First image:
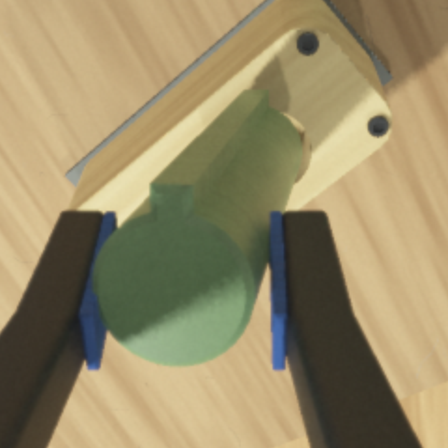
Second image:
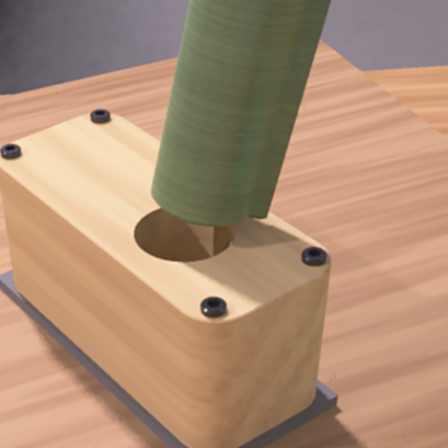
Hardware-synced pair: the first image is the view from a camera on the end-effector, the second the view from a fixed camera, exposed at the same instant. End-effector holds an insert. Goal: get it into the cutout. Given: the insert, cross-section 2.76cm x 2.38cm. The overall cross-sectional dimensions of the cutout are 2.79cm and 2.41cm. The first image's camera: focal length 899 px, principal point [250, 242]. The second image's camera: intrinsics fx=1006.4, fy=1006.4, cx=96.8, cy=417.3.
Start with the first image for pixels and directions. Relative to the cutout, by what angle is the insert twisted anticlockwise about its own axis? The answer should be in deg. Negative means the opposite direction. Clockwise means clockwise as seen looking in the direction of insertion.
-41

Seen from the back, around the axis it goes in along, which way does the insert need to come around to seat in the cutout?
Counterclockwise

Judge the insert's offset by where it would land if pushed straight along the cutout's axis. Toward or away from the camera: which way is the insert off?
Toward the camera

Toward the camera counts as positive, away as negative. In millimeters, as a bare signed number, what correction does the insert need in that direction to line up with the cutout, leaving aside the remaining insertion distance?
-3

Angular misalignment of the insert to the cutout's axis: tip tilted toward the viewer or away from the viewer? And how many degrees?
Away, 12°

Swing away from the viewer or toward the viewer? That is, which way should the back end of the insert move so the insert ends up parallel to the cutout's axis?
Away

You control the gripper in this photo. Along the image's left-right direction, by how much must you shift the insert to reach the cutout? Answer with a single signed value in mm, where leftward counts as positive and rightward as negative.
-3 mm

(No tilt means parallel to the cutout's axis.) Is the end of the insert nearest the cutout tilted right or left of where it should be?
right

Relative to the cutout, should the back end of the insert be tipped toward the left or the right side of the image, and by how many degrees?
Toward the right side, 6 degrees
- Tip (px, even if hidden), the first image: [256, 150]
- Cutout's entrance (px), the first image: [266, 152]
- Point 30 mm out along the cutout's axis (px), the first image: [268, 202]
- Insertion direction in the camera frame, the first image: [0.00, -0.48, 0.88]
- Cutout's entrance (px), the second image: [184, 232]
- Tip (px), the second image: [199, 203]
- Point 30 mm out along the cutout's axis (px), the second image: [184, 114]
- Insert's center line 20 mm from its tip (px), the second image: [219, 122]
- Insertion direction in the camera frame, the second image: [0.06, 0.71, 0.70]
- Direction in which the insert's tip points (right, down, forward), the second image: [-0.16, 0.76, 0.63]
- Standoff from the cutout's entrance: 6 mm
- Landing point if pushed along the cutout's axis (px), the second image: [199, 225]
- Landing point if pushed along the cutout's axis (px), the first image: [256, 141]

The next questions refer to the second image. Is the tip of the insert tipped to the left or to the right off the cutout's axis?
Left

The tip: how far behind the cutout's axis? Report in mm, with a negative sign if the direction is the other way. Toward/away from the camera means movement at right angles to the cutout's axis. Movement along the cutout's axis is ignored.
3

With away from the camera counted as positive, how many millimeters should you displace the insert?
-3 mm
